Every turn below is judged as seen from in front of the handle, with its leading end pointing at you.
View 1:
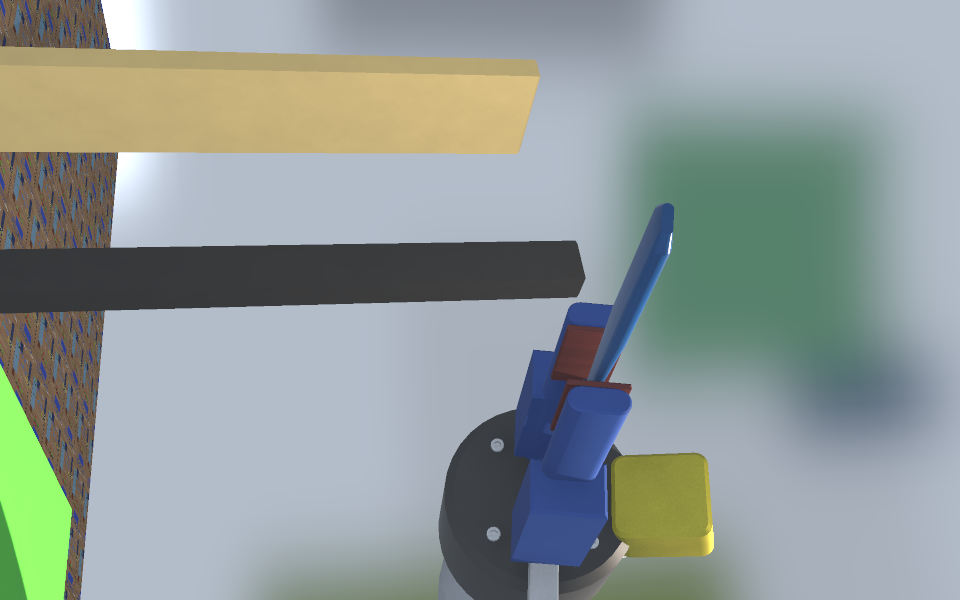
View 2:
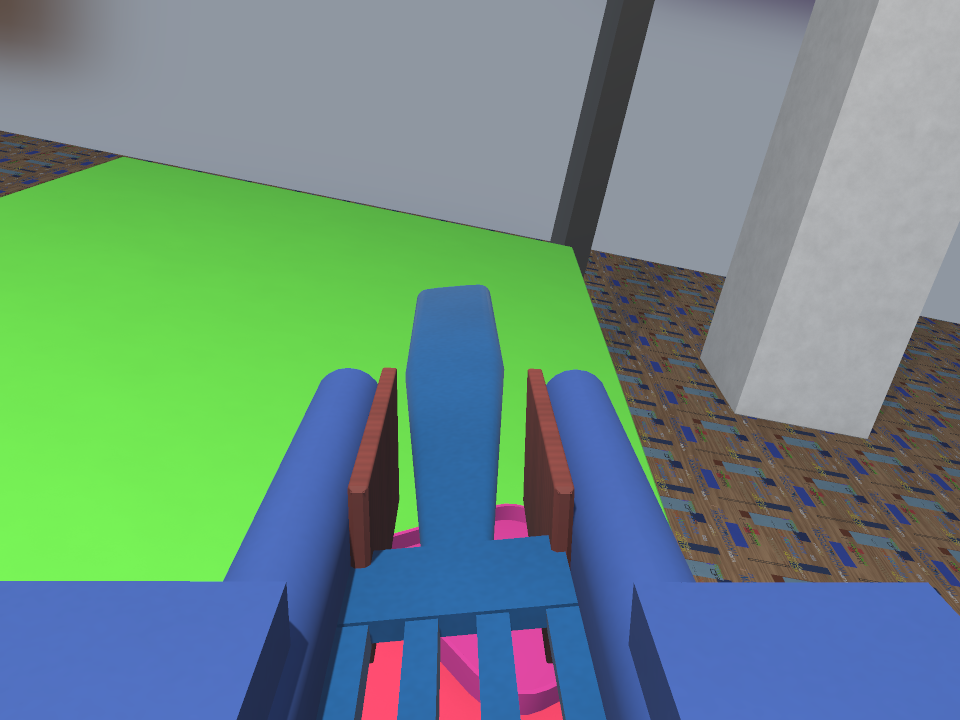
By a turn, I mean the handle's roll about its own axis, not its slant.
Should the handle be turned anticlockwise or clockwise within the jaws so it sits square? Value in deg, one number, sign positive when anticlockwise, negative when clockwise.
5
